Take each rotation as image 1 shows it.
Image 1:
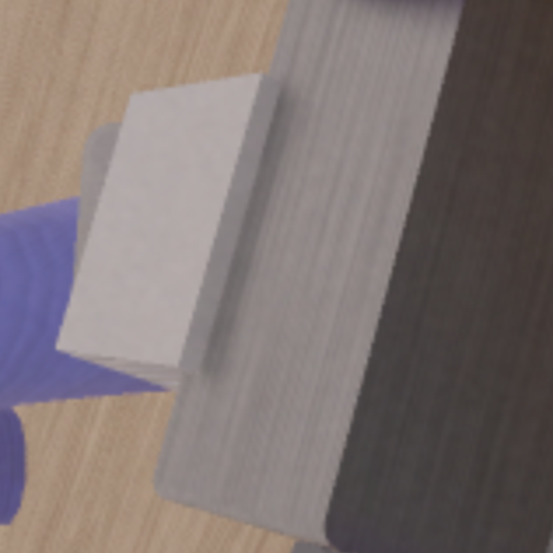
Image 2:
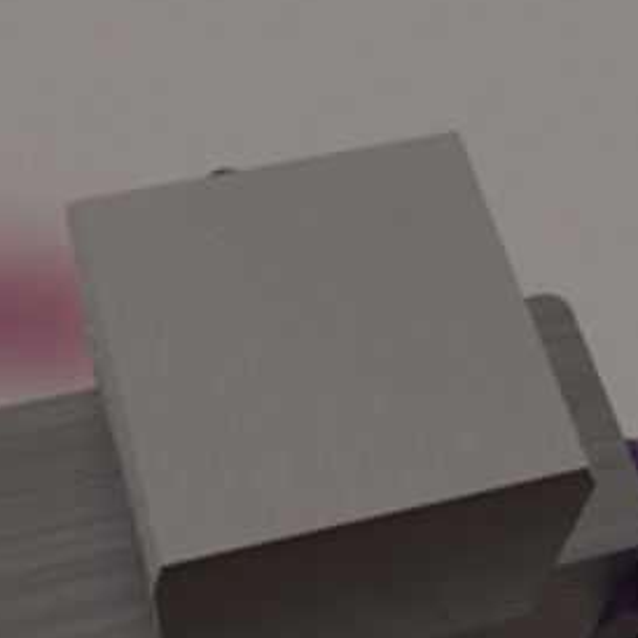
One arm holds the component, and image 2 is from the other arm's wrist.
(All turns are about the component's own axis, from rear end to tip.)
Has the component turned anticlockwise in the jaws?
No
